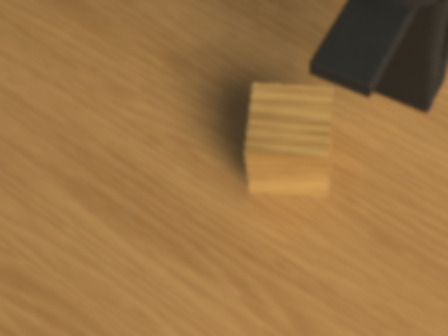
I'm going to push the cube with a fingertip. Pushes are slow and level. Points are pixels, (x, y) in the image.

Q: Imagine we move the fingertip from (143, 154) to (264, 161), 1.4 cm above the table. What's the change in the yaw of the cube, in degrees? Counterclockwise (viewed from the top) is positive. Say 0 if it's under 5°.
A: 19
